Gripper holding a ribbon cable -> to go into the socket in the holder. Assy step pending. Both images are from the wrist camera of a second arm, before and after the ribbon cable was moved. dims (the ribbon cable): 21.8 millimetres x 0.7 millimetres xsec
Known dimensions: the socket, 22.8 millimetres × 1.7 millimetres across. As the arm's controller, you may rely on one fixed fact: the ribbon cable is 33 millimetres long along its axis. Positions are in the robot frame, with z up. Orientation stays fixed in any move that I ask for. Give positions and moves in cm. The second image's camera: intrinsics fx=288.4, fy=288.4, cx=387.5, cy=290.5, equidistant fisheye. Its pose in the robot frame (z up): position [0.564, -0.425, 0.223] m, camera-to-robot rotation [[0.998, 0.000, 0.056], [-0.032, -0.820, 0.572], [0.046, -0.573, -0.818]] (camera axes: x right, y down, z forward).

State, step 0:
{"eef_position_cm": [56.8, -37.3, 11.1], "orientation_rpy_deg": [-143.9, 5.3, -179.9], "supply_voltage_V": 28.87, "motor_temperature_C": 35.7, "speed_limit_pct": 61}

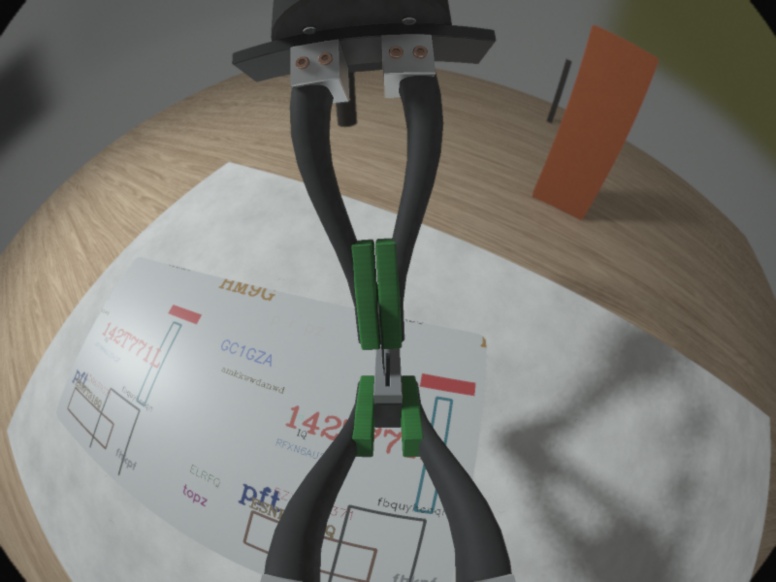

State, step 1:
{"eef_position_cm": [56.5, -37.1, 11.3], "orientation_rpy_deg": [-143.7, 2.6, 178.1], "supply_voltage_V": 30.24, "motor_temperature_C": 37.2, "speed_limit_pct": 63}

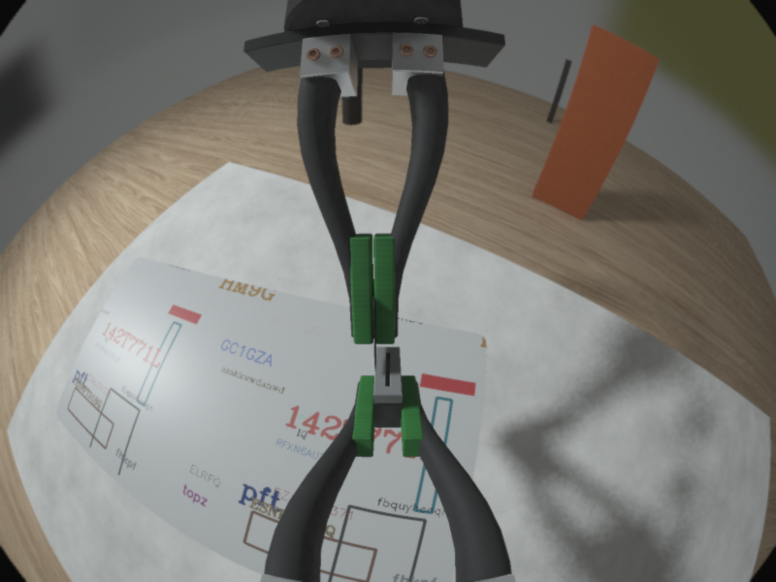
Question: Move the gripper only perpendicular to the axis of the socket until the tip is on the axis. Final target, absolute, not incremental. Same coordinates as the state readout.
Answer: [57.0, -37.6, 11.6]

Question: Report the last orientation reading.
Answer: [-143.7, 2.6, 178.1]
